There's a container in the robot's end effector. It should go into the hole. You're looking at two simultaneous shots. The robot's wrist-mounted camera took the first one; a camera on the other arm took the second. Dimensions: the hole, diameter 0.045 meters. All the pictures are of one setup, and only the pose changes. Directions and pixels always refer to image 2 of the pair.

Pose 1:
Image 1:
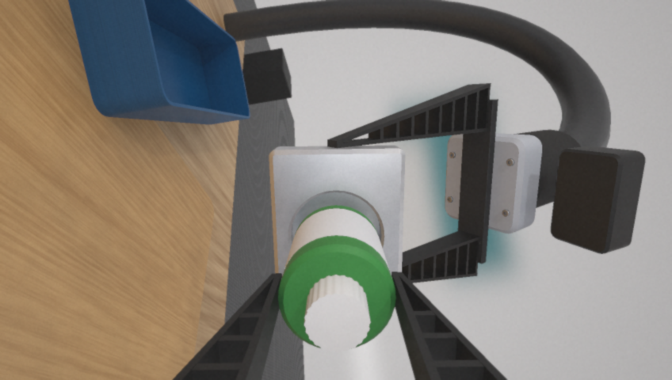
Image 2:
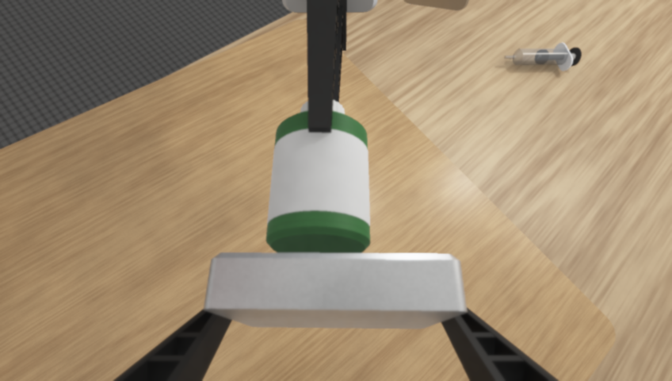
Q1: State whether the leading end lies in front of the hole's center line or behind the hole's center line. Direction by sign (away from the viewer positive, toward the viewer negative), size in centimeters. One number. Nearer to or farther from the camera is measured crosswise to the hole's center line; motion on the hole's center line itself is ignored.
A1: 0.00
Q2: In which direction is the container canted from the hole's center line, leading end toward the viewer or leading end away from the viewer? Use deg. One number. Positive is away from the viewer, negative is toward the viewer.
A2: 0
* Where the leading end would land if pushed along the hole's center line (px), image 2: (317, 275)

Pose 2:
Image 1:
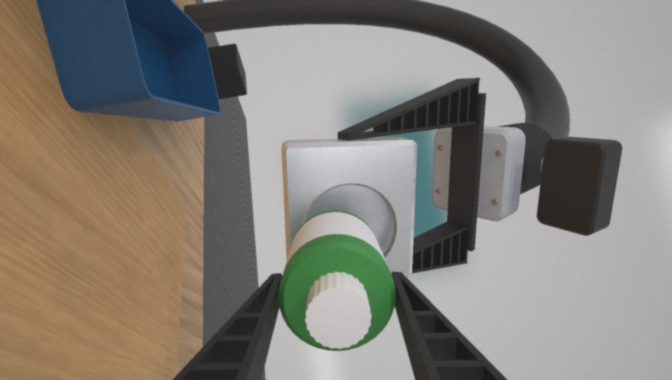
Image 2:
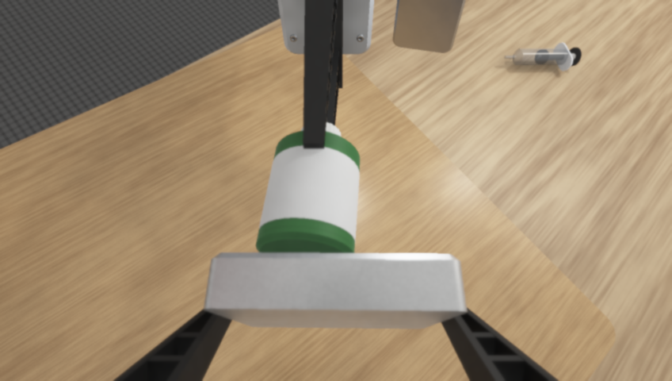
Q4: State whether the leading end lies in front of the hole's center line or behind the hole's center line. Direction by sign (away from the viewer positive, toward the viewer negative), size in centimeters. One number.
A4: 0.92
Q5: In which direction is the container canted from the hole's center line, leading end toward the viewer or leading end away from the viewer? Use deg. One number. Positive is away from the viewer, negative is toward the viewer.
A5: -6
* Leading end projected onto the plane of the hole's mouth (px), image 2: (303, 279)
